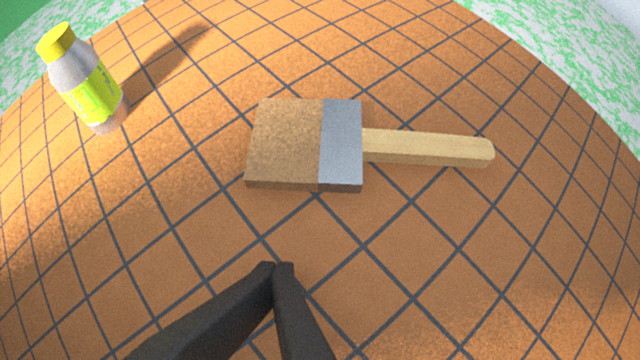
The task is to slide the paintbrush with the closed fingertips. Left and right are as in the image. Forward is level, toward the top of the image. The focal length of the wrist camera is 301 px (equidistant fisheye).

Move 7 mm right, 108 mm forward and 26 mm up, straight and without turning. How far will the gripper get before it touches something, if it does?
All the way
